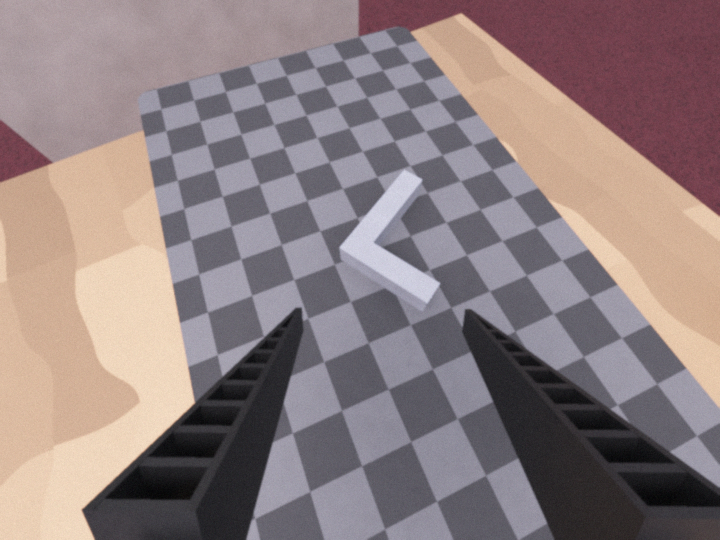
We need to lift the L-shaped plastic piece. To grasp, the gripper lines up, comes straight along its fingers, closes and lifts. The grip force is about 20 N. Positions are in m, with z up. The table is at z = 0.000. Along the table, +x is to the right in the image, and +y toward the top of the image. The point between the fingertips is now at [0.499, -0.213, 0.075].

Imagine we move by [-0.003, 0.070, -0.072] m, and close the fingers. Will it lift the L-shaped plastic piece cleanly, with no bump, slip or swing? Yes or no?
No

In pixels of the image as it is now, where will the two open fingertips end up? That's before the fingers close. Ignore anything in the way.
[320, 256] and [419, 257]

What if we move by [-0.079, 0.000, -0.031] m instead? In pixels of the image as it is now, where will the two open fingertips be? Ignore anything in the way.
[172, 334] and [307, 335]

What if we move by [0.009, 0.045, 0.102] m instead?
[285, 21] and [602, 21]

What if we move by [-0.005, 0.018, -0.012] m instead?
[299, 293] and [443, 294]

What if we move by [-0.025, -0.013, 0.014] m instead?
[236, 341] and [418, 343]
